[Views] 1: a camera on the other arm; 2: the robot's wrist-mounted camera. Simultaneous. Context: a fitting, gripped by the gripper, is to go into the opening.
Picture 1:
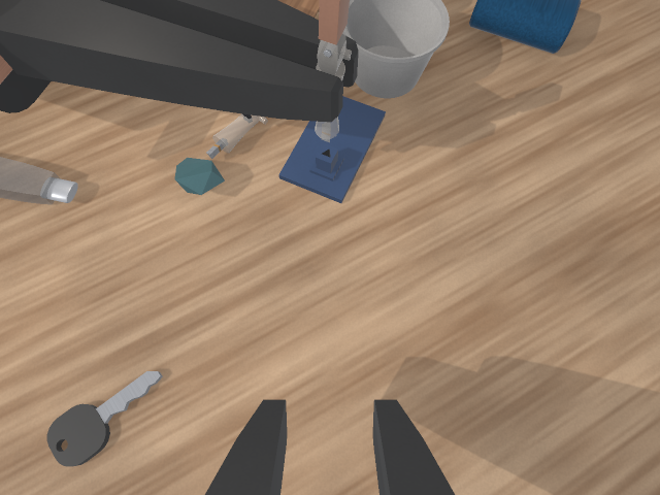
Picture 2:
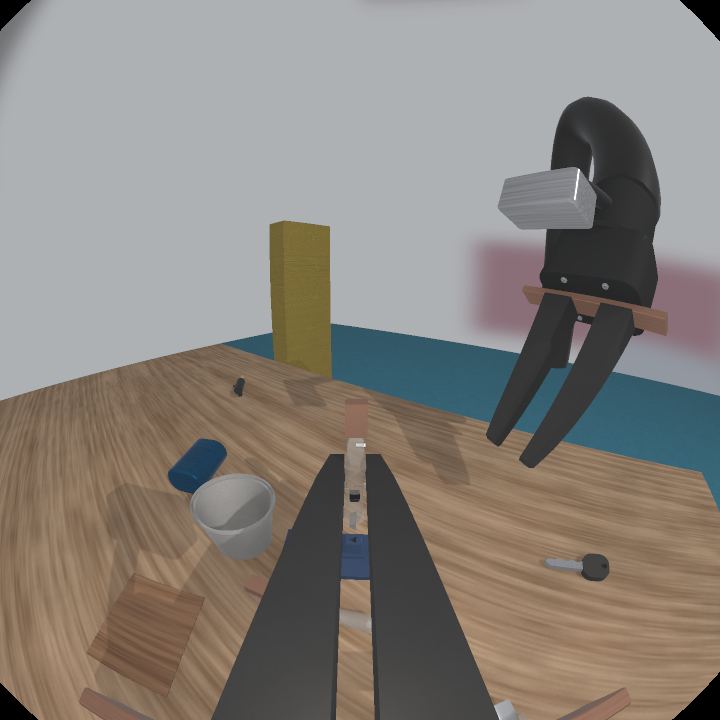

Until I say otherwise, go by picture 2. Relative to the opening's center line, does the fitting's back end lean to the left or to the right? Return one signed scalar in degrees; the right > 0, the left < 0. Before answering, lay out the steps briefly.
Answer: Tip at (353, 527)
50 mm back along its center line: (355, 444)
If it were straight, that would be at (353, 446)
The difference has a component of 2.0 px to the right
At about 2.45 px/mm, that's 2.0 / 2.45 = 0.8 mm
Its back end leans asin(0.8 / 50) = 1° that way, so its tip points to the left
Final answer: 1

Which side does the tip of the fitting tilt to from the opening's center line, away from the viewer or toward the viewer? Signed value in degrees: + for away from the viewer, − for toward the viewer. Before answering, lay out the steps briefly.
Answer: Tip at (353, 527)
50 mm back along its center line: (355, 444)
If it were straight, that would be at (353, 446)
The difference has a component of 2.4 px away from the viewer
At about 1.31 px/mm, that's 2.4 / 1.31 = 1.8 mm
Its back end leans asin(1.8 / 50) = 2° that way, so its tip points toward the viewer
Final answer: -2

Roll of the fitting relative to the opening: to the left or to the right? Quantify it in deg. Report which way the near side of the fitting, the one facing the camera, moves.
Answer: Can't tell exactly from this view: probably between 24° left and 8° right. I'd look again from closer, or from another side.
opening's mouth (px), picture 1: (327, 153)
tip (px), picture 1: (326, 139)
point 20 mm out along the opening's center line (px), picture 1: (327, 123)
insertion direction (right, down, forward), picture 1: [-0.01, 0.37, 0.93]
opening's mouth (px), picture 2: (353, 539)
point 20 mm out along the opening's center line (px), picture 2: (353, 514)
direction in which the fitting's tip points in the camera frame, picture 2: [-0.02, 0.97, 0.24]
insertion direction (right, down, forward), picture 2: [0.00, 0.96, 0.27]
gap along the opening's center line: 10.0 mm
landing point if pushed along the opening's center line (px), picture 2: (353, 540)
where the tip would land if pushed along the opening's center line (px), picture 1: (326, 153)

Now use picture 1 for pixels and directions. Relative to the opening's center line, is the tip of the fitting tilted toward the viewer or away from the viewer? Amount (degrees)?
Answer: 2° away

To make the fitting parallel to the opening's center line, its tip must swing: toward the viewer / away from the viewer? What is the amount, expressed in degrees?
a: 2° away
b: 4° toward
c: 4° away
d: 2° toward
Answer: d
